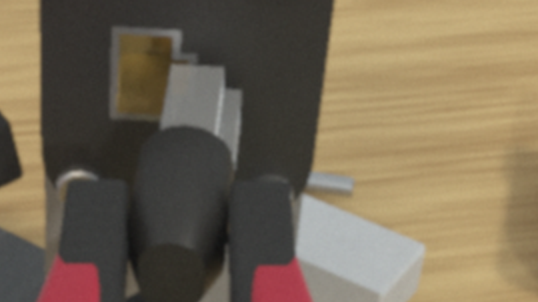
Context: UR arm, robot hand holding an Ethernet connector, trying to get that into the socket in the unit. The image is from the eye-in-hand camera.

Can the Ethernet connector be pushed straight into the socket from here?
No. Swing the Ethernet connector's tail end 4° right and 3° toward the camera, pivoting on its tip. Twist it 3° clockwise, as seen from its tail end. Shift the Ethernet connector 7.0 mm left and 2.4 mm toward the camera. Then guide it straight in.
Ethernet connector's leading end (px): [197, 102]
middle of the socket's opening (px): [144, 75]
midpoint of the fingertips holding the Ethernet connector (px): [178, 217]
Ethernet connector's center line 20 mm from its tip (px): [182, 200]
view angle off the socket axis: 32°
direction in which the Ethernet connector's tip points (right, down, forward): [0.09, -0.67, 0.74]
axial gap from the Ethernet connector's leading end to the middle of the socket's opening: 2.1 mm
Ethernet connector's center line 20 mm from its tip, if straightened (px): [195, 194]
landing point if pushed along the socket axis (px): [198, 93]
